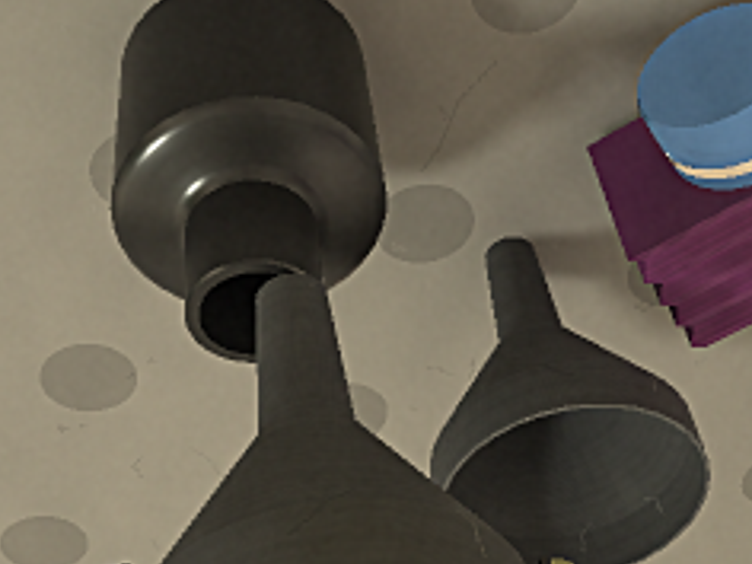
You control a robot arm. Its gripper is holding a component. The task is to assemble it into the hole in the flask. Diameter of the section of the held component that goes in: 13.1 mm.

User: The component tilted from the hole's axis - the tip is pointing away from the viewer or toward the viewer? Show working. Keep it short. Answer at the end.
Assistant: If it were straight, the component would be seen about 43° from end-on
It's seen about 45° from end-on
Its tail end leans 45 - 43 = 2° away from the viewer, so its tip points toward the viewer
Answer: toward
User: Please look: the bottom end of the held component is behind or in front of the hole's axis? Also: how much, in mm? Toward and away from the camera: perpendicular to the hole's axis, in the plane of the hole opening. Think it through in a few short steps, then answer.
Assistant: Tip at [291, 299], hole at [255, 314]
Gap along the axis ≈ 3.5 mm
Pushed straight in, it lands at [290, 283]
Its miss has a component of 28.5 px toward the viewer
Scale that way ≈ 5.0 px/mm
Offset = 28.5 / 5.0 = 5.7 mm
Answer: 5.7 mm in front
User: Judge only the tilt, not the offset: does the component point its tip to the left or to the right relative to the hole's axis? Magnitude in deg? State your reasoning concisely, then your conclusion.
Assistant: Tip at [291, 299]
30 mm back along its center line: [311, 462]
If it were straight, that would be at [303, 457]
The difference has a component of 7.5 px to the right
At about 7.79 px/mm, that's 7.5 / 7.79 = 1.0 mm
Its tail end leans asin(1.0 / 30) = 2° that way, so its tip points to the left
Answer: 2° left
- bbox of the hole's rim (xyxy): [199, 272, 311, 354]
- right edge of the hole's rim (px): [311, 310]
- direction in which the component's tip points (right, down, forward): [-0.14, -0.65, 0.75]
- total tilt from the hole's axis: 3°
